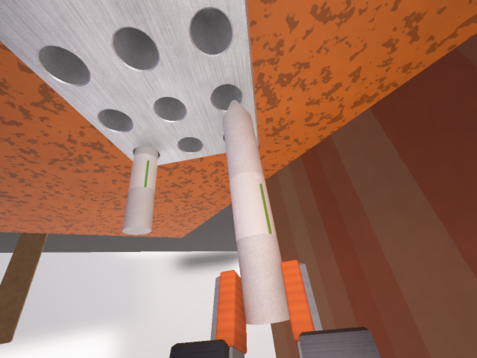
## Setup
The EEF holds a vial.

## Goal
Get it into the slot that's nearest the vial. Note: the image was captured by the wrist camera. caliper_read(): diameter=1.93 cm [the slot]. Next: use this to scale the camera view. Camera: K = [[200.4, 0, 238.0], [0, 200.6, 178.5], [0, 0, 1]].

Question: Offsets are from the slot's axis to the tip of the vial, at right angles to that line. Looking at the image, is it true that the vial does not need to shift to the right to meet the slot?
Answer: Yes

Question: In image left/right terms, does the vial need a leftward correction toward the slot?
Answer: Yes

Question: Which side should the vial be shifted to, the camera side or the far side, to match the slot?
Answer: The camera side, 2.7 mm.

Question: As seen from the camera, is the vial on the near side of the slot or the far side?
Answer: far

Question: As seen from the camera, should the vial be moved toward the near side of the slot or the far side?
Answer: near
